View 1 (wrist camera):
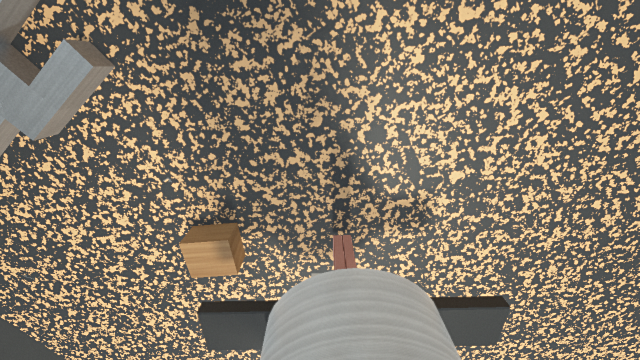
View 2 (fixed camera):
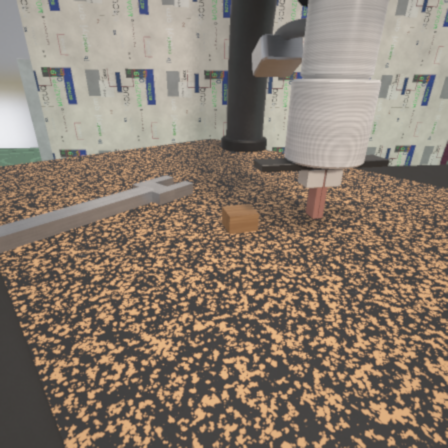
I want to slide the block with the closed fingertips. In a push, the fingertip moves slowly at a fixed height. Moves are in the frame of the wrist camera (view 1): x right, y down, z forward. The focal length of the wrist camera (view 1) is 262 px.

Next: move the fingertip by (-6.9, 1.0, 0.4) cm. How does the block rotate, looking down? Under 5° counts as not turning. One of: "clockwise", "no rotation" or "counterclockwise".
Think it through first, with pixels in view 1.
The push goes from (341, 244) to (222, 259).
In view 1, it goes mostly left.
The center of mass is at (214, 249).
The push's line passes below the center of mass.
Pushing left, below the center of mass, turns it clockwise.
Answer: clockwise
